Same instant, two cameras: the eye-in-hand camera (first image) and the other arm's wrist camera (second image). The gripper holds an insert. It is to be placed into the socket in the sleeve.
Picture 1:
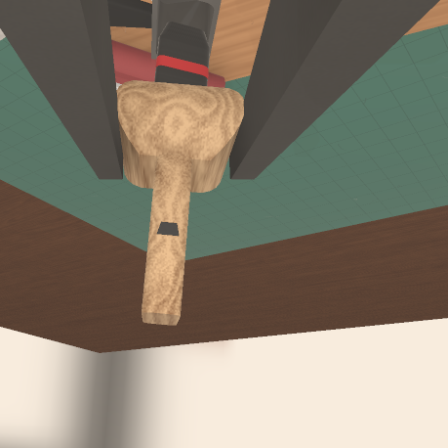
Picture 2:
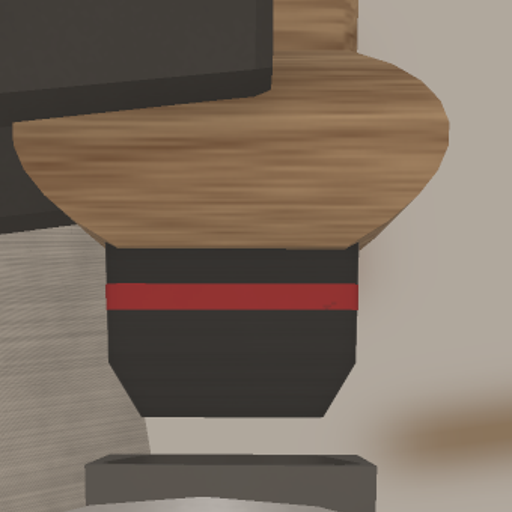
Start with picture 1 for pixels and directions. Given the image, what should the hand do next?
It's lined up and straight, so guide it straight in.
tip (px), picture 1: (184, 46)
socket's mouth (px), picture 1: (183, 29)
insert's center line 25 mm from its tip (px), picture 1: (177, 121)
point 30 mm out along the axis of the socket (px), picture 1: (178, 118)
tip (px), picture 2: (232, 415)
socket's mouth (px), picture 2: (232, 459)
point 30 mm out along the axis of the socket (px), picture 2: (232, 228)
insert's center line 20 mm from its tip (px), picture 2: (232, 261)
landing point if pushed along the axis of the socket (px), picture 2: (232, 459)
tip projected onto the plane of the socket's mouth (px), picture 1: (185, 29)
